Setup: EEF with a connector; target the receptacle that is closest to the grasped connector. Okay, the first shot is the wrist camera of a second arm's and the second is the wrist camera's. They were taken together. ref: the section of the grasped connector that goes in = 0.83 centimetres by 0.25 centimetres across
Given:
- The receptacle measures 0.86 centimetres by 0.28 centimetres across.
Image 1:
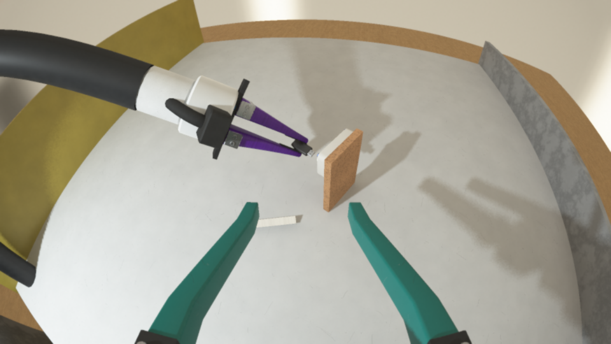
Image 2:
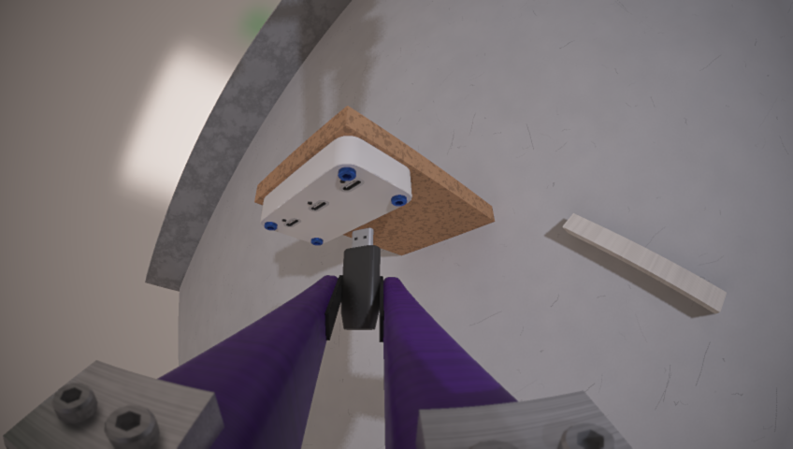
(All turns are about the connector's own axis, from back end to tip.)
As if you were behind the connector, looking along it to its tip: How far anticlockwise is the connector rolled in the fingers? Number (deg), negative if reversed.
29.1
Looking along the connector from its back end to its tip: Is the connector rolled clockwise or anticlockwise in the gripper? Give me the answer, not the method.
anticlockwise
